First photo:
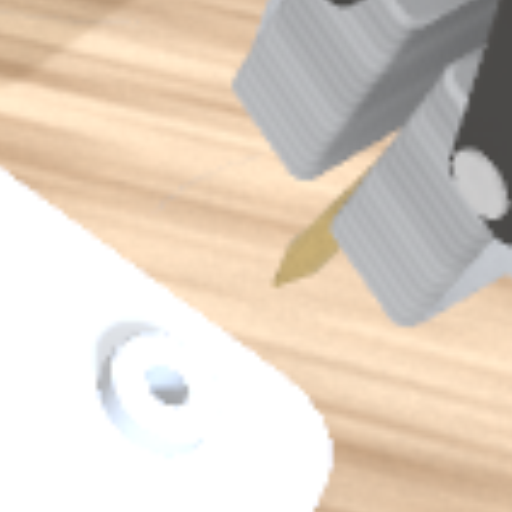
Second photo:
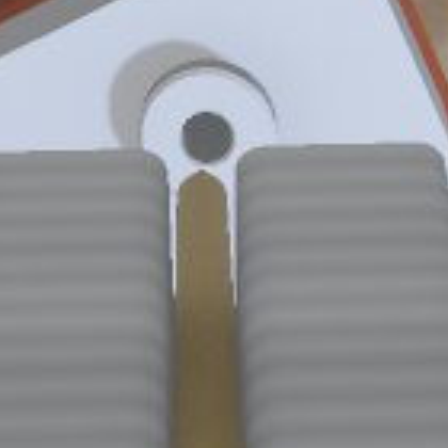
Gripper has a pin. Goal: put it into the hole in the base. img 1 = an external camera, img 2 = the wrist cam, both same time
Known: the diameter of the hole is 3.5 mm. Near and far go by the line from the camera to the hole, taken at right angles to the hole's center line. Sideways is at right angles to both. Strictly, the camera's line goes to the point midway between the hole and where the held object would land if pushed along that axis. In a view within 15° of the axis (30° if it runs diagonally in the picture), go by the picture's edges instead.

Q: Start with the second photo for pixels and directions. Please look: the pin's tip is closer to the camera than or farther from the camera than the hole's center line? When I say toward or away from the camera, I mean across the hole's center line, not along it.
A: closer
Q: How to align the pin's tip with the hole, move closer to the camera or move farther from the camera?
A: farther
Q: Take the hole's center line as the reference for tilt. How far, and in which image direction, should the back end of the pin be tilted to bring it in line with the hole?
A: 4° to the left
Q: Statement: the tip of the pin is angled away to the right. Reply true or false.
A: false
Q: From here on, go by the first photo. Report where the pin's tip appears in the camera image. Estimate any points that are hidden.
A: (274, 285)
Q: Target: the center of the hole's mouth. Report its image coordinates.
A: (168, 383)
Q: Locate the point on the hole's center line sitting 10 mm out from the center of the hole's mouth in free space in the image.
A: (230, 313)
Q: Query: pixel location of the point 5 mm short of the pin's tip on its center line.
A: (309, 252)
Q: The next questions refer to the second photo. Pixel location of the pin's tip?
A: (201, 173)
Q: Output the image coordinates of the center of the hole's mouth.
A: (205, 138)
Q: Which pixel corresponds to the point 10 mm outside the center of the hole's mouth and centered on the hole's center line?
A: (196, 182)
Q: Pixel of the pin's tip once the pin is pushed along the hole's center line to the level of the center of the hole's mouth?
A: (214, 112)
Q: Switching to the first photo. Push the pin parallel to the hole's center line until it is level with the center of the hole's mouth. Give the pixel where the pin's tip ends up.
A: (188, 382)
